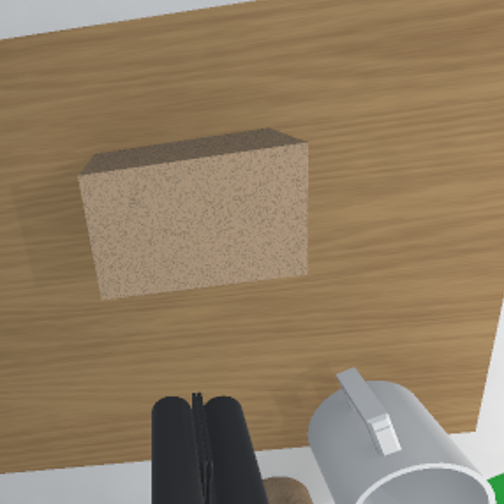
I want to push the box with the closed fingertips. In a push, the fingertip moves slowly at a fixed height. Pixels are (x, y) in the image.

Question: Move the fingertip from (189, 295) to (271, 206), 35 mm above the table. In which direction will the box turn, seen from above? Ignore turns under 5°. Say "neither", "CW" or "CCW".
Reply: CCW
